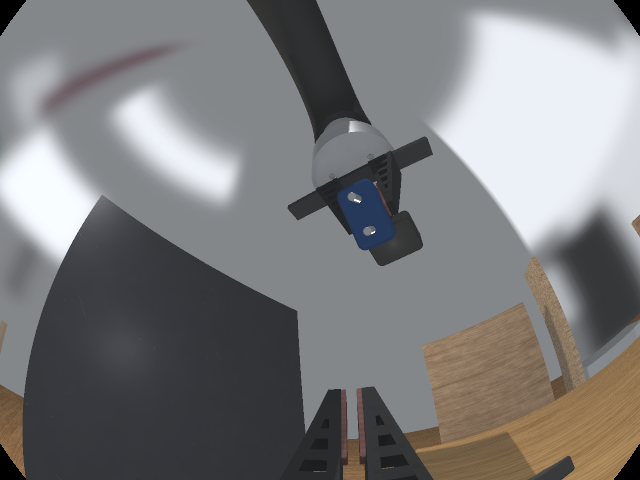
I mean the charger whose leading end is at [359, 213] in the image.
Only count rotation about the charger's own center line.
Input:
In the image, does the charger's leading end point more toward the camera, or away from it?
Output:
toward
